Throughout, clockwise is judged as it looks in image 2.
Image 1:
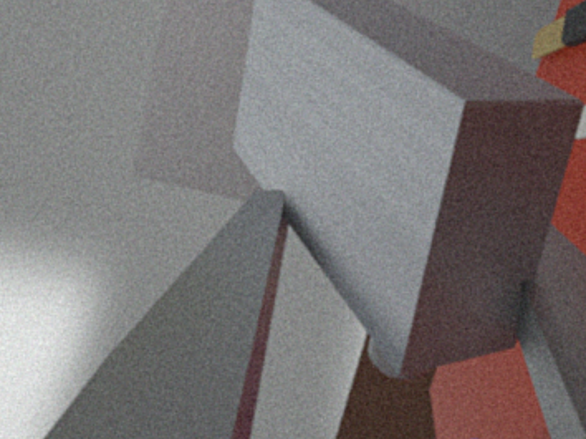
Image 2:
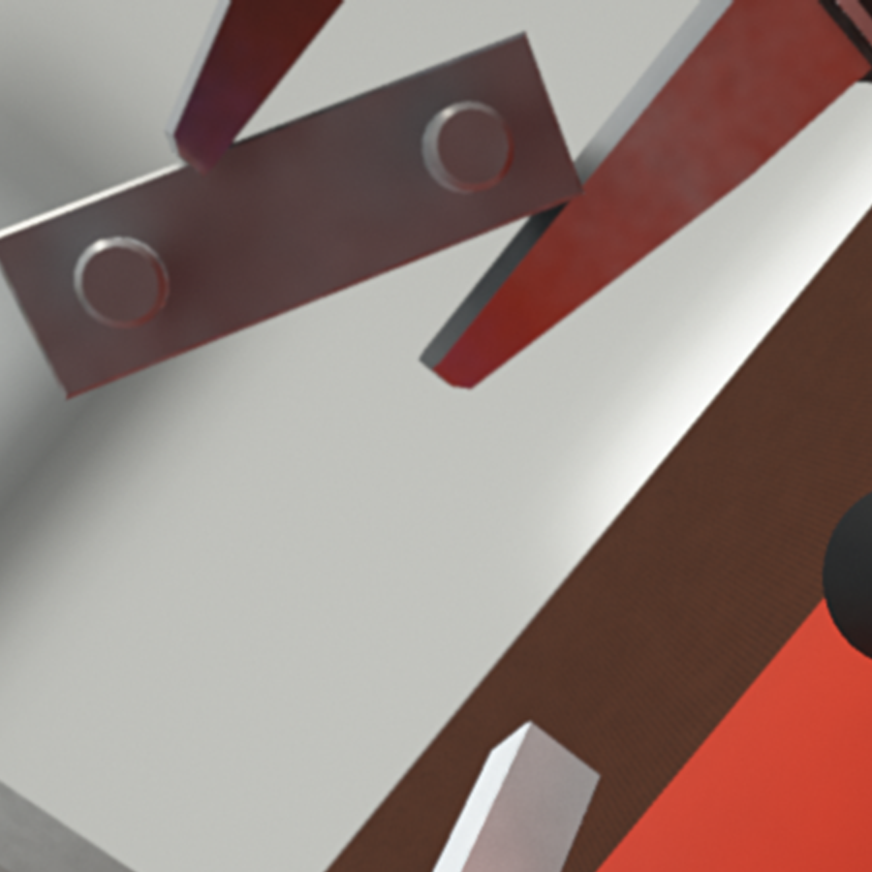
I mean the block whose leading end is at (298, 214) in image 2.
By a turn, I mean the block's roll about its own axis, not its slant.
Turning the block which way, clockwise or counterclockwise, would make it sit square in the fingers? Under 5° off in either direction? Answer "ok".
Counterclockwise
